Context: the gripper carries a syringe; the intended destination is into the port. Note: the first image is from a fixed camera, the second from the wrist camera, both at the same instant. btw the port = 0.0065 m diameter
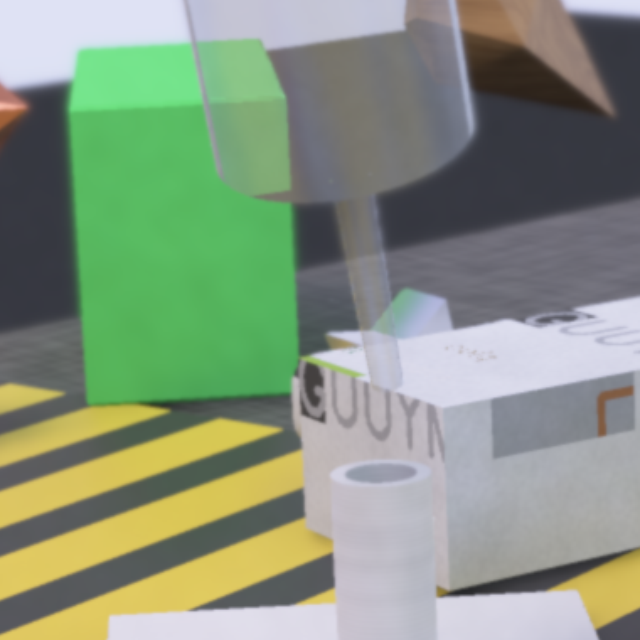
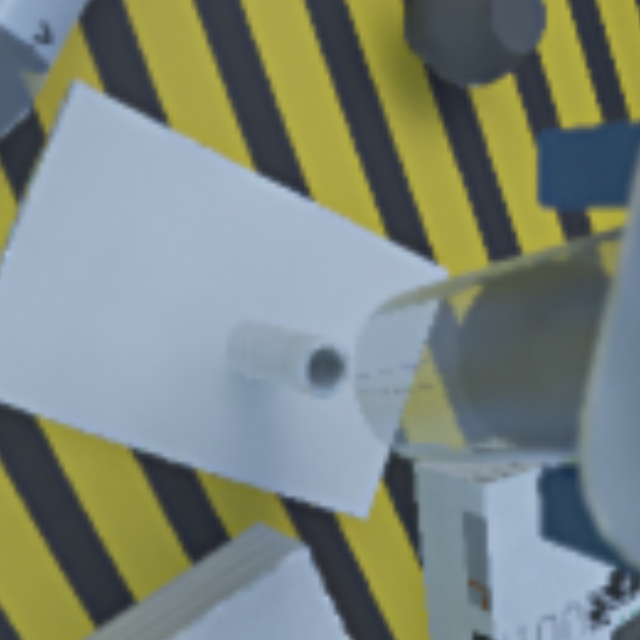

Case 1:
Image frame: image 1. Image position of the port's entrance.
(380, 473)

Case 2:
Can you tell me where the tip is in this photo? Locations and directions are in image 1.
(387, 384)

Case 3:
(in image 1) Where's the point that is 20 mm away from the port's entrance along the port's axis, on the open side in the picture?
(371, 254)

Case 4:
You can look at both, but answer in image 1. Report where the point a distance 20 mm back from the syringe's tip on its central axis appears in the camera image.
(352, 185)

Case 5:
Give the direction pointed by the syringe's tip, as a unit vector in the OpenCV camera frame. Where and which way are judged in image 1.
[0.17, 0.87, 0.46]

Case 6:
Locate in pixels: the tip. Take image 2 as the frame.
(359, 385)

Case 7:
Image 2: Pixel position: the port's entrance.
(325, 368)

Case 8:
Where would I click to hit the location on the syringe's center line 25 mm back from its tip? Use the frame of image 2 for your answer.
(436, 374)

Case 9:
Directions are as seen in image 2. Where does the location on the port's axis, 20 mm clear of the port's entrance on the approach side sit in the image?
(405, 389)

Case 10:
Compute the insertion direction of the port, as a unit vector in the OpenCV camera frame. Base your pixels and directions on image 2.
[-0.73, -0.05, 0.69]

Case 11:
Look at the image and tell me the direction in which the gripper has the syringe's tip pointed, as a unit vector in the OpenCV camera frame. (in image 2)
[-0.57, 0.18, 0.80]

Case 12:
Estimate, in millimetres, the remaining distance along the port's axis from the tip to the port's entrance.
7.8 mm

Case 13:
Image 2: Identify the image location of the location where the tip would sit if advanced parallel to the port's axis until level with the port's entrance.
(330, 377)

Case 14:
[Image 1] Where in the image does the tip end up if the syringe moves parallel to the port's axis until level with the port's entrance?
(391, 468)

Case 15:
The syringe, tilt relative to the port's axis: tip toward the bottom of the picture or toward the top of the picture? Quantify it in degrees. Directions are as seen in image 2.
9° down

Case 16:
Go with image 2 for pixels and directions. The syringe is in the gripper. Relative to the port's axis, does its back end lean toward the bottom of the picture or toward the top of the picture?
up

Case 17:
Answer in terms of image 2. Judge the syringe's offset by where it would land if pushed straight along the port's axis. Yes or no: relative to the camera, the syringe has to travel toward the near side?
Yes

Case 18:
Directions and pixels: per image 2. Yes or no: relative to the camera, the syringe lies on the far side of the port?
Yes

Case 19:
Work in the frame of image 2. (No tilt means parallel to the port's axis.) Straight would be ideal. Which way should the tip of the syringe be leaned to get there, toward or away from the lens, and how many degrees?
Toward the lens, 15°

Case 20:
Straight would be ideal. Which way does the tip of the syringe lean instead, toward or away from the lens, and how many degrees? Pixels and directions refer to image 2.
Away from the lens, 15°

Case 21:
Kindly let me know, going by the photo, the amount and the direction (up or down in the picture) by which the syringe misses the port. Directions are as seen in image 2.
Down, 1.1 mm

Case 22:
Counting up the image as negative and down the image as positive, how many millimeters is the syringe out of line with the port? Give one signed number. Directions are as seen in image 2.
+1.1 mm
